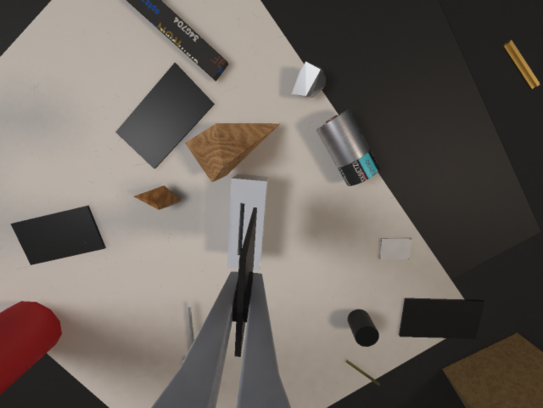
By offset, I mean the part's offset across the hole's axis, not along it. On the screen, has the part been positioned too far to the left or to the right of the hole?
It has been positioned too far to the right.

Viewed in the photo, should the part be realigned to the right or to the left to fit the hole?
Left

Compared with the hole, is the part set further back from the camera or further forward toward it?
Further forward

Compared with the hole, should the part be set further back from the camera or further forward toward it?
Further back
